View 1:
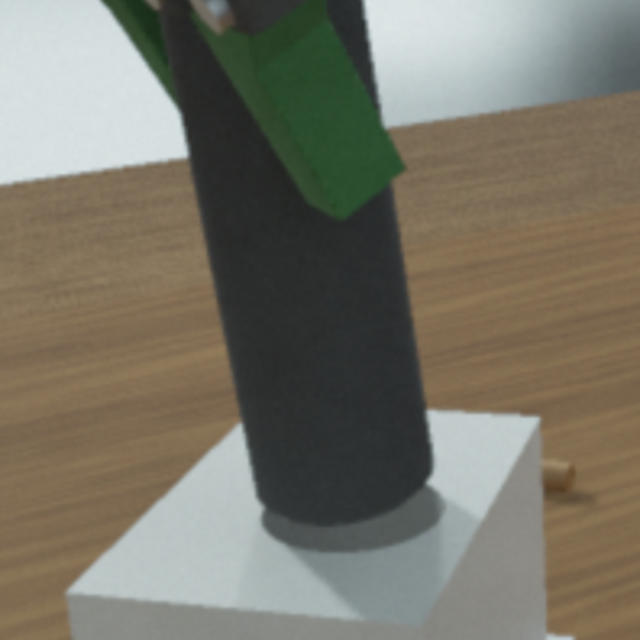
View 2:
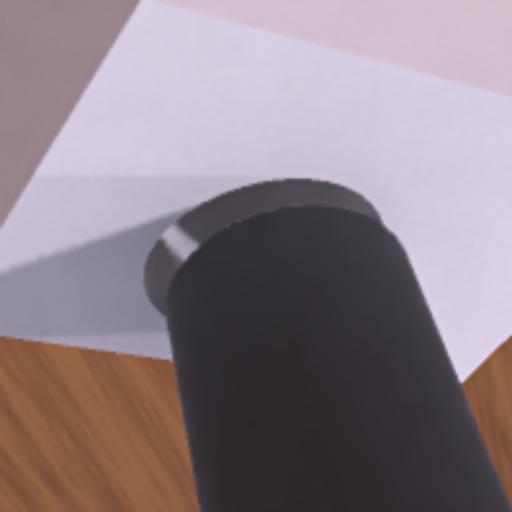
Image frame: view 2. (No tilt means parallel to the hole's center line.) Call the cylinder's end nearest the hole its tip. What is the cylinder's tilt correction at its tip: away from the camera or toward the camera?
The tip needs 5.9° toward the camera.
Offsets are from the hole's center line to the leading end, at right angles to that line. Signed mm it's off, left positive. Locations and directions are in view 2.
-1 mm
